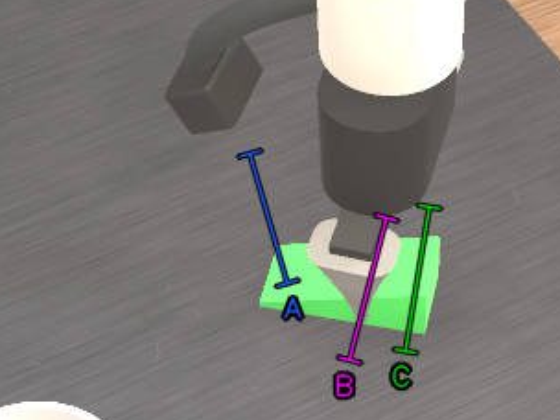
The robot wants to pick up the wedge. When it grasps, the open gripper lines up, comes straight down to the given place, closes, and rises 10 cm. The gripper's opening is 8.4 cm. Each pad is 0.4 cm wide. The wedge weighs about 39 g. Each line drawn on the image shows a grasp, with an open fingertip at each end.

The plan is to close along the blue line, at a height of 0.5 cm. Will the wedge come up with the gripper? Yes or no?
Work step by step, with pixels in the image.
Open fingertips: (249, 153) and (287, 283)
Way in: a finger hits the wedge at (291, 284).
Answer: No
